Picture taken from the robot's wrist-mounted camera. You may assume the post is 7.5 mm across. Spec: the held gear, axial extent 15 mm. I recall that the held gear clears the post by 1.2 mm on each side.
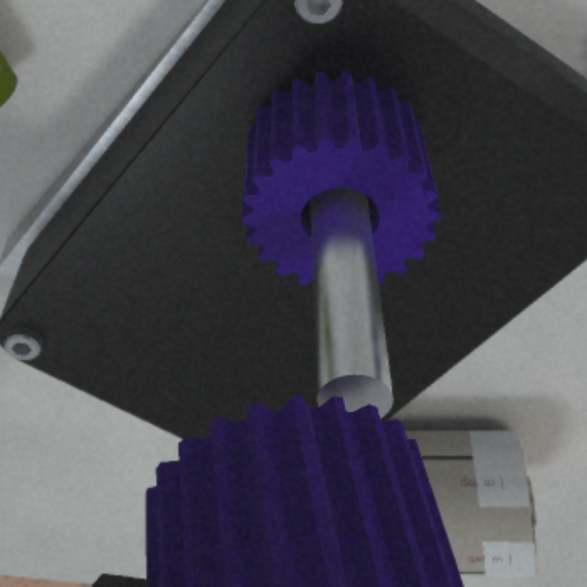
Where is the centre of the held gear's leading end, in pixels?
(285, 490)
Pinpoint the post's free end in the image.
(355, 400)
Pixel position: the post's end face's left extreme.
(317, 400)
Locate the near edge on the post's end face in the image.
(354, 374)
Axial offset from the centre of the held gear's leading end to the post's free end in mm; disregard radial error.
9.1 mm
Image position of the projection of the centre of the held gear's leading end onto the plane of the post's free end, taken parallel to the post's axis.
(285, 399)
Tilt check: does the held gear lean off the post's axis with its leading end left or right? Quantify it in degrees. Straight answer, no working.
10° left
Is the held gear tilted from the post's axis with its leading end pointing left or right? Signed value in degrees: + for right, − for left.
-10
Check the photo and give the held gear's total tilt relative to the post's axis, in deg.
10
